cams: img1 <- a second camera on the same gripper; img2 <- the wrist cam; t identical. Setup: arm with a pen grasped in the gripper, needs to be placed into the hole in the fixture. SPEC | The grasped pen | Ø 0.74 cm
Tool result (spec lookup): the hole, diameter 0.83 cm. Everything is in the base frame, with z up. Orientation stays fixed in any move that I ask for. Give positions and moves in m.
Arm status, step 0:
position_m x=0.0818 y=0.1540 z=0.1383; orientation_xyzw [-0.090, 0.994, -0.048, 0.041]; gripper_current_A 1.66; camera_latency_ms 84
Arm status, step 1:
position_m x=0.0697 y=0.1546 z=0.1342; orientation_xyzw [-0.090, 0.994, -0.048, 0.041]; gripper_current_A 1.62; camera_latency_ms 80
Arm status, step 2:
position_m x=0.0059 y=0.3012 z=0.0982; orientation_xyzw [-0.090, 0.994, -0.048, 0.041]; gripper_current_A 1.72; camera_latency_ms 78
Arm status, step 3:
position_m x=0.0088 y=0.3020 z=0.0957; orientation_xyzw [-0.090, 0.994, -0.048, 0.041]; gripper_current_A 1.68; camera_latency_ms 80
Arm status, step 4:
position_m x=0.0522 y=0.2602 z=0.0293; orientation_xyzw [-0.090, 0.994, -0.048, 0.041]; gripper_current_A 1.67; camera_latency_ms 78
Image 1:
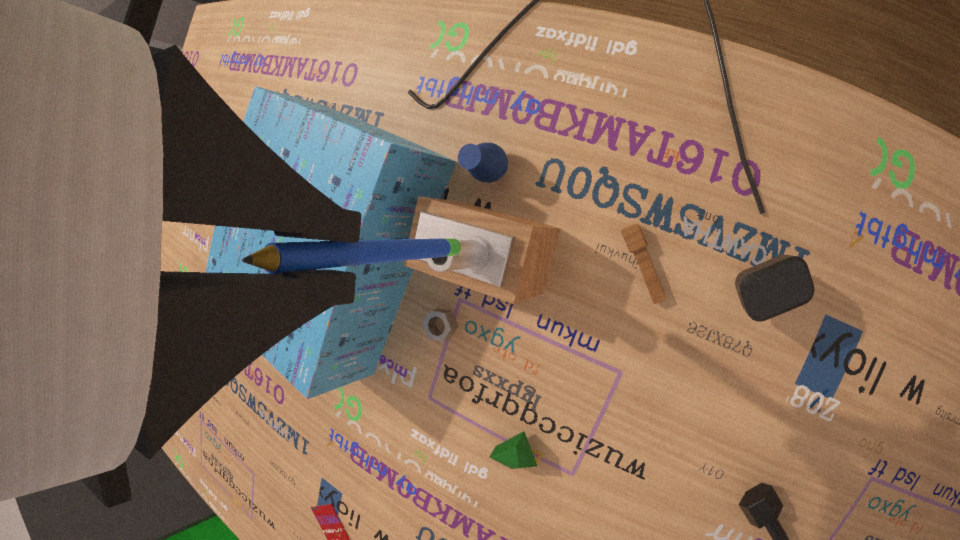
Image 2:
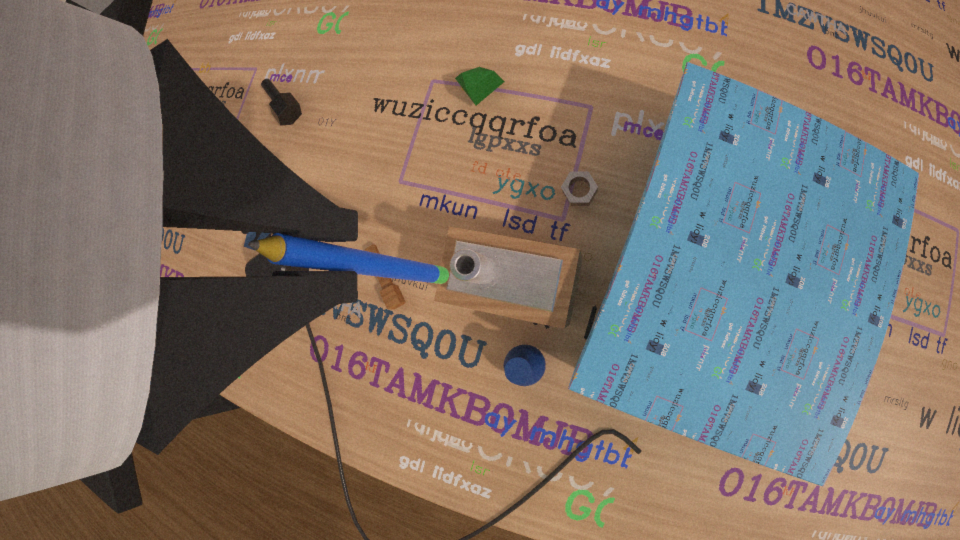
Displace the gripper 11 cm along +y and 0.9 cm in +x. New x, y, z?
x=0.0612 y=0.3702 z=0.0293
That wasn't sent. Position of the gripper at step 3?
x=0.0088 y=0.3020 z=0.0957
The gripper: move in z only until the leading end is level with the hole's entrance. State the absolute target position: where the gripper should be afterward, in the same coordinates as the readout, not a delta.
x=0.0522 y=0.2602 z=0.0262
